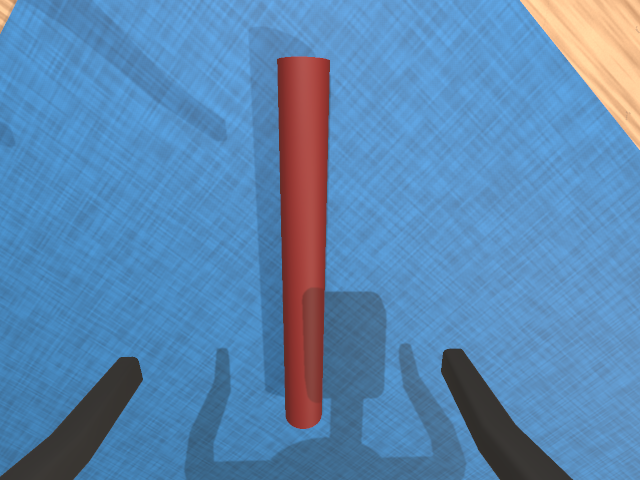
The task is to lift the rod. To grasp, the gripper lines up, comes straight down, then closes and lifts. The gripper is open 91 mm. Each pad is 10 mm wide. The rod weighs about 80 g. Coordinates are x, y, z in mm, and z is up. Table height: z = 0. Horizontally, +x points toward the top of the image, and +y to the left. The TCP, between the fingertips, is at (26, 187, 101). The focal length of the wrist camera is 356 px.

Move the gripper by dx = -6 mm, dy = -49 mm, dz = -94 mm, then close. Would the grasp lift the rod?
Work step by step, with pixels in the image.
Open fingertips: (309, 263) and (473, 258)
Their height above the table: 8 mm
Way in: a finger hits the rod at (302, 283).
Answer: No

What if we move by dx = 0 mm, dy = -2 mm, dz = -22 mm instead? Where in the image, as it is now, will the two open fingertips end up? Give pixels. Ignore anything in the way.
(176, 327) and (427, 320)

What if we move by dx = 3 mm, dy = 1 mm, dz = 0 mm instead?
(135, 361) and (439, 354)
